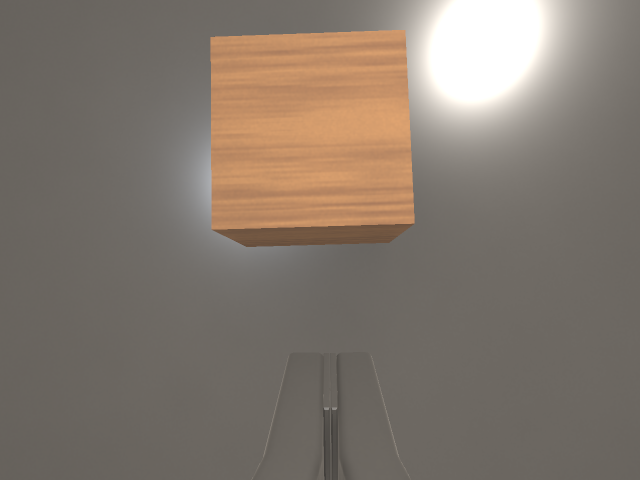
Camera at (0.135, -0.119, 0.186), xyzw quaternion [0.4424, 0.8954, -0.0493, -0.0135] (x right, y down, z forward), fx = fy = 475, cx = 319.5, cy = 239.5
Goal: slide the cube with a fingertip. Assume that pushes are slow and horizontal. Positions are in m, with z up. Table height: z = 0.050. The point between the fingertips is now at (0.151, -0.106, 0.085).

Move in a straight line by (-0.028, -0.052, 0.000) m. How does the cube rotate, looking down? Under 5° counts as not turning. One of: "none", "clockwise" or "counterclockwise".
clockwise
